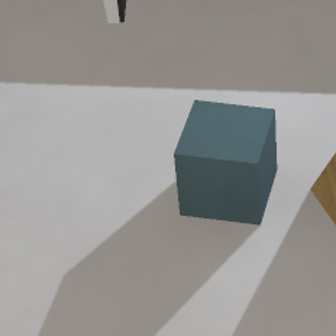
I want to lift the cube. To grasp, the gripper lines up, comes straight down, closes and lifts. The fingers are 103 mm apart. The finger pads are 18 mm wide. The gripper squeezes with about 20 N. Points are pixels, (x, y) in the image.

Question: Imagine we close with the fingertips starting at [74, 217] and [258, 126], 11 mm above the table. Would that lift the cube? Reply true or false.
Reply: false
